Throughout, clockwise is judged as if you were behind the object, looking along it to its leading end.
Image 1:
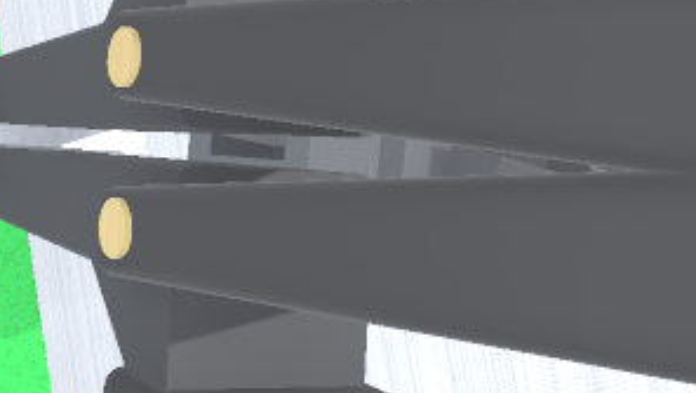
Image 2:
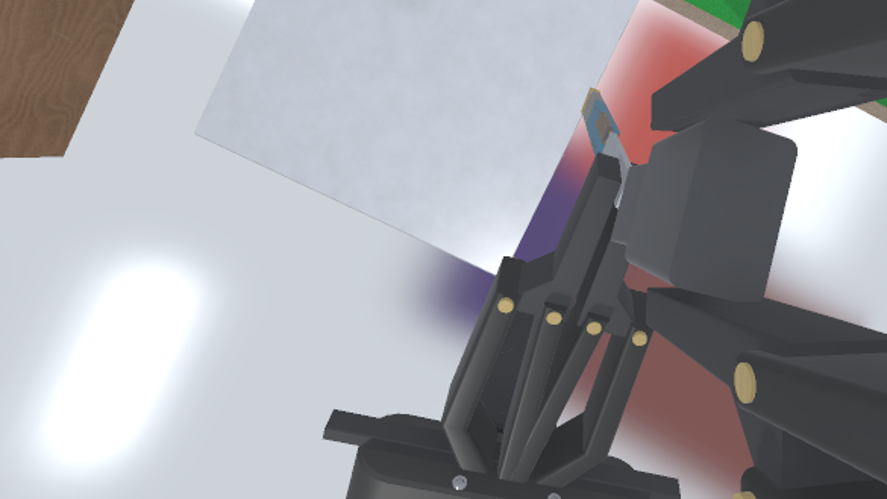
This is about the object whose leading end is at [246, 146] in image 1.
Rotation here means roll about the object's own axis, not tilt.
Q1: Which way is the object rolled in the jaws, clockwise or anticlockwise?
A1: clockwise

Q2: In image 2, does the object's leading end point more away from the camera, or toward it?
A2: away

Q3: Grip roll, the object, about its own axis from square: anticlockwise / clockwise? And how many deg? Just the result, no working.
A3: 13° clockwise

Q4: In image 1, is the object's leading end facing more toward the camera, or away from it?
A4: toward
